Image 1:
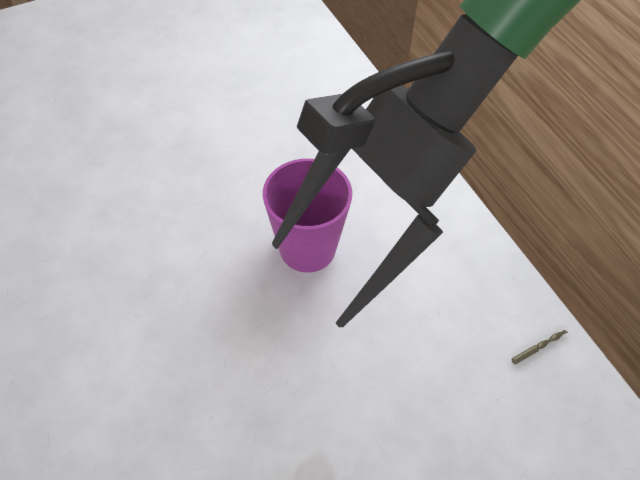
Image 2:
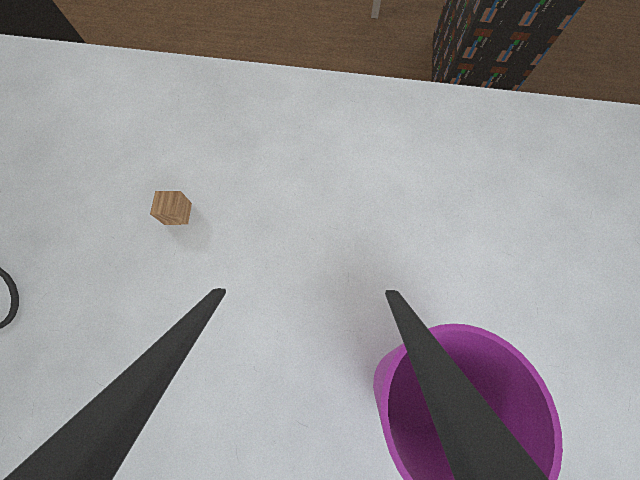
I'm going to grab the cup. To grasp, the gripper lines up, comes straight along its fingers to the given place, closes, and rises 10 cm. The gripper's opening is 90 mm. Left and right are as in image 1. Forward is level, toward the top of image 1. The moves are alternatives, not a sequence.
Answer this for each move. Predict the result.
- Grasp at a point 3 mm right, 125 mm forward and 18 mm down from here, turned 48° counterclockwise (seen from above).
It slips out as the fingers close.
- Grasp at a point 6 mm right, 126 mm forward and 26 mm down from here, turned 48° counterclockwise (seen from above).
It slips out as the fingers close.
